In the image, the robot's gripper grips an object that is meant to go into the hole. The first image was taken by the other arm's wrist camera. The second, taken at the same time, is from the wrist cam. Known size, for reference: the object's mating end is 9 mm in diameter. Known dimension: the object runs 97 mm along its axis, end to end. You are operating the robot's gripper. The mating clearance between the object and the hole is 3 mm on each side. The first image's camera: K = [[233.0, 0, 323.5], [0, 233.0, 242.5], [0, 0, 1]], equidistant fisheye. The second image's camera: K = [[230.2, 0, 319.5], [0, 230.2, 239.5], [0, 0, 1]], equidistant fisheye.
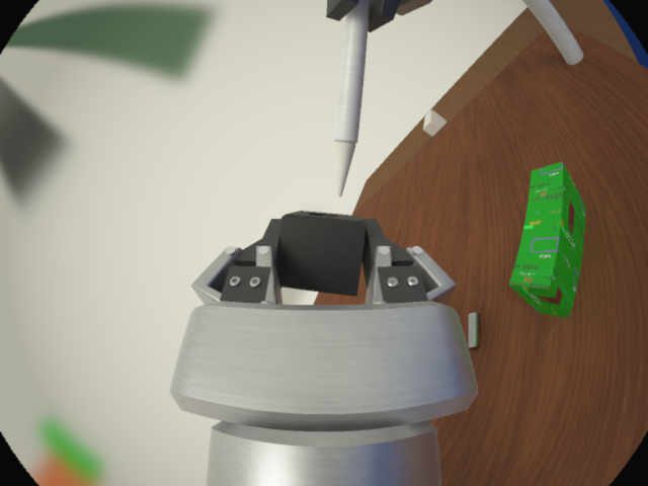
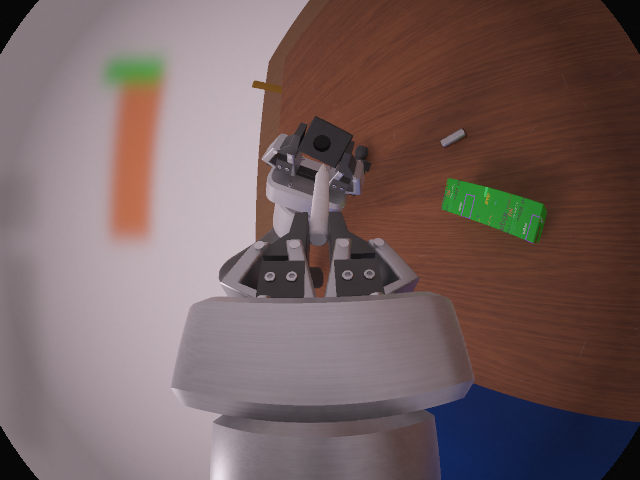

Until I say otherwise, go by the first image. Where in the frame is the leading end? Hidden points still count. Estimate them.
[339, 196]
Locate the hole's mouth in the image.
[322, 214]
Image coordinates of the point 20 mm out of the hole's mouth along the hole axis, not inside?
[325, 174]
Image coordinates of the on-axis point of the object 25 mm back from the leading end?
[345, 138]
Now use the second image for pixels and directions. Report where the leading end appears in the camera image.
[323, 164]
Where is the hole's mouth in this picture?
[322, 143]
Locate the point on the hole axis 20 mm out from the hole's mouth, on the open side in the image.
[322, 146]
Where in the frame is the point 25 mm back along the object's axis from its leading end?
[322, 176]
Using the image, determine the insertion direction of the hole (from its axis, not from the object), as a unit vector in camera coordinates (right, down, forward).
[0.00, -0.52, 0.86]
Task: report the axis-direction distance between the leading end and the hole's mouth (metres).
0.0096
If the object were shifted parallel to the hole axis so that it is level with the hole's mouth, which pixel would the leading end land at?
[323, 162]
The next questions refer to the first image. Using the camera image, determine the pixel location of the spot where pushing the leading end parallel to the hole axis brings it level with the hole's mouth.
[337, 218]
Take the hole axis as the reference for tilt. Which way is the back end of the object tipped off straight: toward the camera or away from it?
The back end is tipped toward the camera.
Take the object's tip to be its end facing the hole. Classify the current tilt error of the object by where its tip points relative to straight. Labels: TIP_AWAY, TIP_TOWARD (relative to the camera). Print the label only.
TIP_AWAY
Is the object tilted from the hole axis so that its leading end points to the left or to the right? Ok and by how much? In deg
1° left
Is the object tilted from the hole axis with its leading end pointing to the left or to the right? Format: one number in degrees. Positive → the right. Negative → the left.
-1
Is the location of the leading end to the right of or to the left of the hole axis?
right
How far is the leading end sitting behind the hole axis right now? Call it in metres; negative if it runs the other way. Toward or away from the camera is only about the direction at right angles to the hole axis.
-0.0153
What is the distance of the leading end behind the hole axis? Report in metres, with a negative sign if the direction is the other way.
-0.0153
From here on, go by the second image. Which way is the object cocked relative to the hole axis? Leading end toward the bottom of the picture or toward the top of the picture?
up
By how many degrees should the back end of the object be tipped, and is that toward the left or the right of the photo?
2°, toward the right.
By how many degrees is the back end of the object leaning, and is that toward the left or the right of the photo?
2°, toward the left.
